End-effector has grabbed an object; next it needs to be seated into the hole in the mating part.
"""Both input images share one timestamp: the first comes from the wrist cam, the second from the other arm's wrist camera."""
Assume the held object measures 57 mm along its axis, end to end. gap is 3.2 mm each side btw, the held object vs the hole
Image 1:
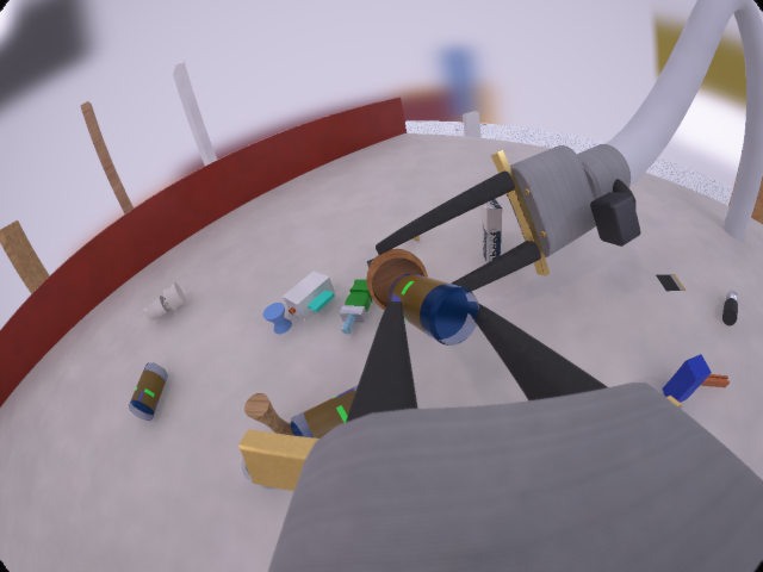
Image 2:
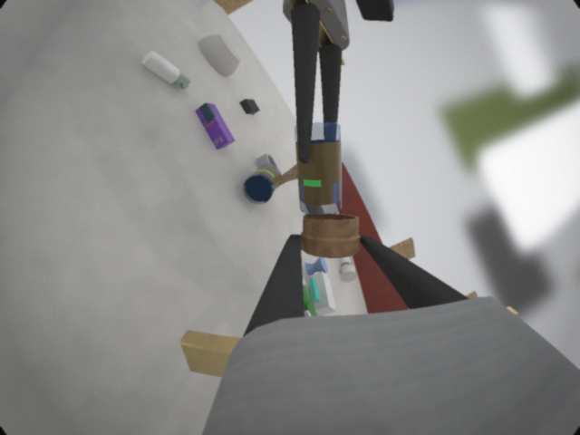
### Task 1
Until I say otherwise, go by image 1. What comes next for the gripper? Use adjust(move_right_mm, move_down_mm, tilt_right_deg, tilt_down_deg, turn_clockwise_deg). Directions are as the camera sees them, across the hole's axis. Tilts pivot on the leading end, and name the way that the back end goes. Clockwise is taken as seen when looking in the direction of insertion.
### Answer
adjust(-5.2, -5.8, -17, 3, 0)
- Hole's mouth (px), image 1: [399, 284]
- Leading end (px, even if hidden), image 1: [407, 295]
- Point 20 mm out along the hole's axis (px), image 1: [402, 291]
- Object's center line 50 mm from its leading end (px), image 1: [449, 314]
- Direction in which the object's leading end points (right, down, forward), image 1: [-0.32, -0.16, 0.93]
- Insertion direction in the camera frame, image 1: [-0.03, -0.22, 0.98]
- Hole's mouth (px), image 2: [331, 216]
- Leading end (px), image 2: [320, 209]
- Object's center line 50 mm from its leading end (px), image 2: [317, 134]
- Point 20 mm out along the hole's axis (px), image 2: [331, 187]
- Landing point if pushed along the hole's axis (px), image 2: [320, 216]
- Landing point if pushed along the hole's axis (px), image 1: [406, 293]
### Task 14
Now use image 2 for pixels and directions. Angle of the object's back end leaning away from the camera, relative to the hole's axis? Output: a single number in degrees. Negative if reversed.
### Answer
-16.9
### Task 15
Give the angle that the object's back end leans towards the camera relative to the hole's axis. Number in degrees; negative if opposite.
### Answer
16.9
